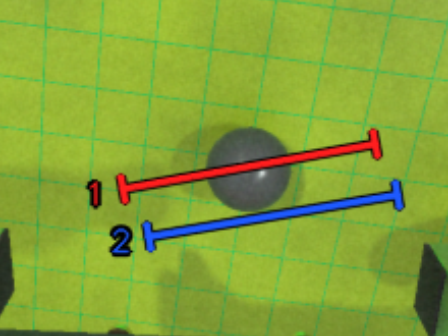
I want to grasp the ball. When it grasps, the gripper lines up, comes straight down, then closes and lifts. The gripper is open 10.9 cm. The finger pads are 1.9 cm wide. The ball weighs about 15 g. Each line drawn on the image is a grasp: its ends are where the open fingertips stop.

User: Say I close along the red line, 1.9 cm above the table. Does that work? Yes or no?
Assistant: Yes
